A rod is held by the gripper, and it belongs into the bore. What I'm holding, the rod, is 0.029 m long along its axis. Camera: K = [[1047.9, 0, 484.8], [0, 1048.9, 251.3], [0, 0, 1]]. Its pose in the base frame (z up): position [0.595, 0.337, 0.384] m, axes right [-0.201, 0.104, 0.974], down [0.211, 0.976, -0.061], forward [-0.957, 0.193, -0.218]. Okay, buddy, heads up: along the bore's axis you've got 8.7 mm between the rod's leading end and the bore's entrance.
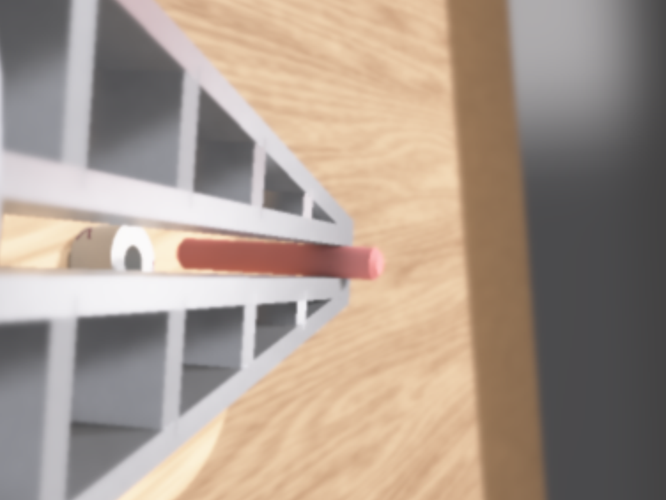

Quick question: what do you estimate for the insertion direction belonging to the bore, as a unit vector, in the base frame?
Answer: [0.00, 0.00, -1.00]
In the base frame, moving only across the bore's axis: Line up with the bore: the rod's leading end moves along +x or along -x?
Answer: -x
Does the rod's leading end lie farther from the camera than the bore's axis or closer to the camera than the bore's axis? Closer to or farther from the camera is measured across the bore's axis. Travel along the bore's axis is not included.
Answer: Closer
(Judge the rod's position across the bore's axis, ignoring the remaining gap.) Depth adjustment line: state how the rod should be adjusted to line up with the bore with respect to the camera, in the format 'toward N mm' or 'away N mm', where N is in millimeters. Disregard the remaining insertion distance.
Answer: away 1.9 mm
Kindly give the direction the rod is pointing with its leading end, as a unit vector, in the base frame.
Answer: [-0.02, -0.11, -0.99]
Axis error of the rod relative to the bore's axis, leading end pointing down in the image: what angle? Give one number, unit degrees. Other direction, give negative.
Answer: -6.4
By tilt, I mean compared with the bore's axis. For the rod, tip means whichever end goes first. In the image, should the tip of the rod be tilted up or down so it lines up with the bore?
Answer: down
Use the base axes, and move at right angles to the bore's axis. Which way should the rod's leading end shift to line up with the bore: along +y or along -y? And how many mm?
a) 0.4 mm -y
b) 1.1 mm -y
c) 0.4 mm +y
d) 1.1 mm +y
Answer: d
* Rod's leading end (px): [181, 253]
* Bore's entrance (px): [133, 261]
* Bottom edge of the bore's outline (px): [134, 279]
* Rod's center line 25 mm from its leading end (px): [349, 262]
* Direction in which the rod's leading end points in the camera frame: [-0.98, -0.05, 0.22]
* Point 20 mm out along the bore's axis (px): [262, 253]
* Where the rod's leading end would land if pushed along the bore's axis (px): [125, 256]
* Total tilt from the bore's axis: 6.4°
